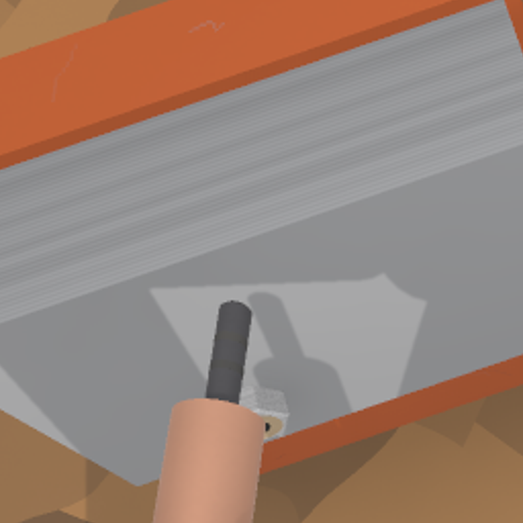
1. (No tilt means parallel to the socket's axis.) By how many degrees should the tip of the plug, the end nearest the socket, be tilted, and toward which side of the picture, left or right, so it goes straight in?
19° to the left
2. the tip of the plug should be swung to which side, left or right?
left
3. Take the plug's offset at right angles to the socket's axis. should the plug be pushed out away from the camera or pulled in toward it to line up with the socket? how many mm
pushed out away from the camera, 35.4 mm
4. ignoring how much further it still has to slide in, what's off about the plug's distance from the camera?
it's too close
